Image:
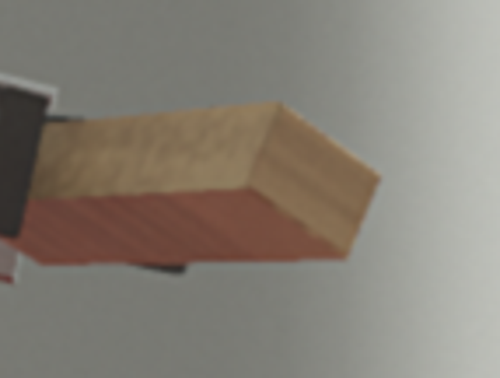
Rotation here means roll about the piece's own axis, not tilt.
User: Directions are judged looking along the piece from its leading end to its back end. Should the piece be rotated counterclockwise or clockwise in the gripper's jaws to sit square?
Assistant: Counterclockwise
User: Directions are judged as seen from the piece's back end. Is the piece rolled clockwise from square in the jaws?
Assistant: No
